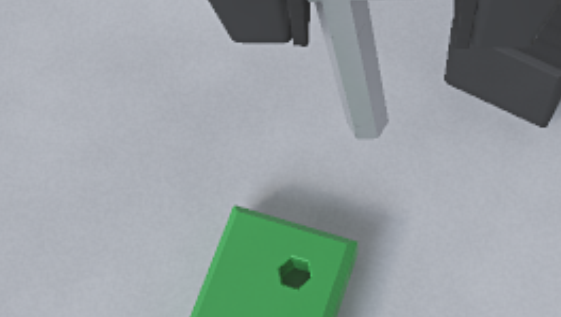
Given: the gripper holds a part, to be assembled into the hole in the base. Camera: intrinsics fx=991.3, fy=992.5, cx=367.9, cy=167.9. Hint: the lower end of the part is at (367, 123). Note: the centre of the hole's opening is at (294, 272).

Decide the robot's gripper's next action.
Tilt the part's tail end 5° to the right, pivoting on its tip. Turn it 16° clockwise, as seen from its tail end. Move the part 14 mm to the left and 2 mm nearer to the camera. Then push it straight in.
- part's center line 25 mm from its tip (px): (347, 28)
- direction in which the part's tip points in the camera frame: [0.09, 0.38, 0.92]
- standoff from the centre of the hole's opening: 54 mm
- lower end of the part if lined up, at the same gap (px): (264, 153)
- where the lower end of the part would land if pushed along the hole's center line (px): (370, 249)
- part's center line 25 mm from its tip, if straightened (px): (366, 26)
